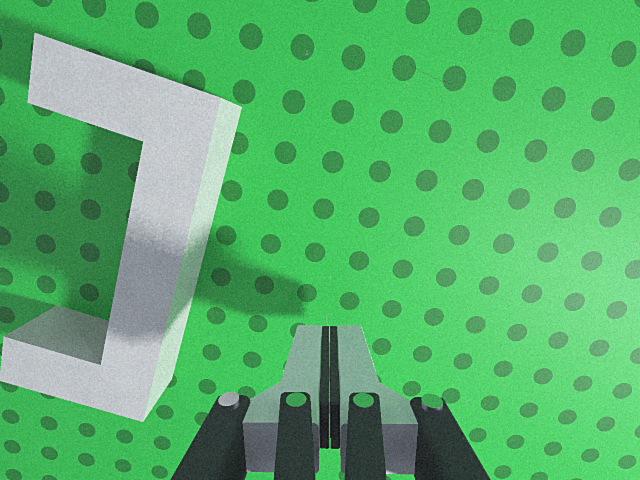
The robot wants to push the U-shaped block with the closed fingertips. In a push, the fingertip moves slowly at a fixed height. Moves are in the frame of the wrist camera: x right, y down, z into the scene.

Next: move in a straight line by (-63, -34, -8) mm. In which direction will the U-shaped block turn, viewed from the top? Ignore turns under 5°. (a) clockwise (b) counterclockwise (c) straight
b

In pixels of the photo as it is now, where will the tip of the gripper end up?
(130, 243)
